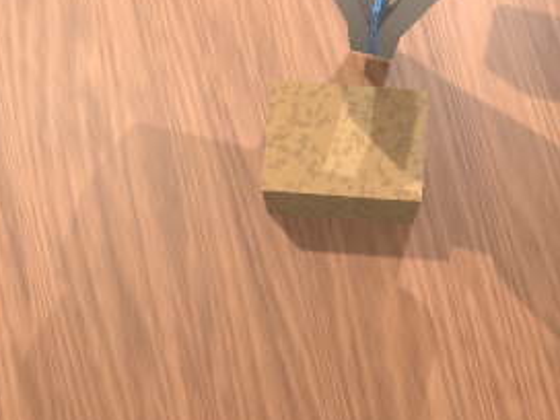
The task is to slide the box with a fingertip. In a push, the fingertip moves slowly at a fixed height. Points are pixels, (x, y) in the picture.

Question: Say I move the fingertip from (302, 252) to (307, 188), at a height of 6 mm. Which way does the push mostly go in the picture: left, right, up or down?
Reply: up

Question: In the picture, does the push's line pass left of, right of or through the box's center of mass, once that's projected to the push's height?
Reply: Left of it

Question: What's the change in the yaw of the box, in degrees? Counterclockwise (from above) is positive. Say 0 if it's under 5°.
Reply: -14
